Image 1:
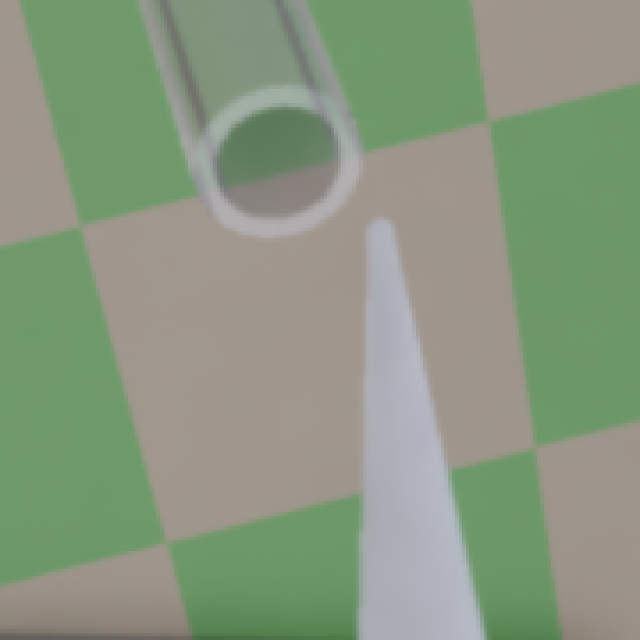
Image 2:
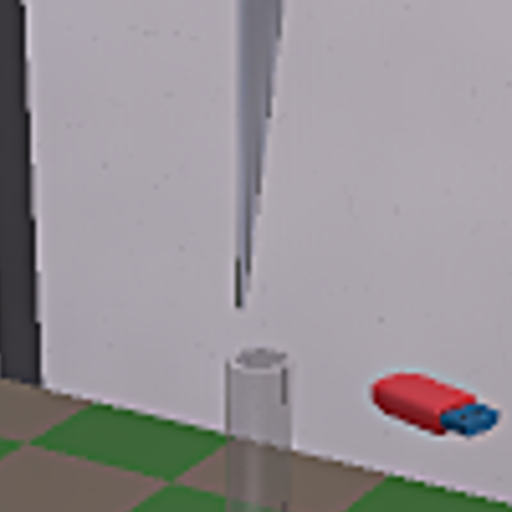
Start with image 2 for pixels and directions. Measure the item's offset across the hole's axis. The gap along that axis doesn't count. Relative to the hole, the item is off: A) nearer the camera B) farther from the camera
B

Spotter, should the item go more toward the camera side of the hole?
Yes

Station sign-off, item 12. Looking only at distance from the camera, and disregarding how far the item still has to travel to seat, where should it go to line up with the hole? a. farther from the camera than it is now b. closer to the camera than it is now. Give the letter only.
b

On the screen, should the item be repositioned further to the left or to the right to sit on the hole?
It should be repositioned further to the right.

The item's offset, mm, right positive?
-2.9 mm

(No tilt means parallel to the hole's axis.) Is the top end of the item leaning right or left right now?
Right

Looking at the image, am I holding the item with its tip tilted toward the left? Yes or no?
Yes

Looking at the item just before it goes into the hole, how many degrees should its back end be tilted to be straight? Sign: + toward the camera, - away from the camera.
-11°
